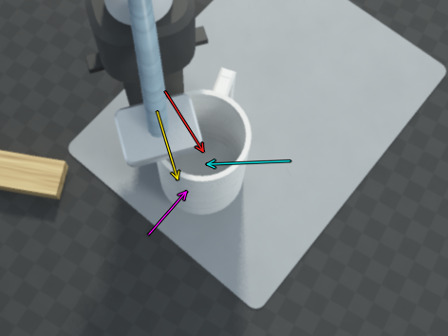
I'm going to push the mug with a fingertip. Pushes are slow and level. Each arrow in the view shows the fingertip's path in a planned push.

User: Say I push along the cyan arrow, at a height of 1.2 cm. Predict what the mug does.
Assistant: It slides along with almost no turn.
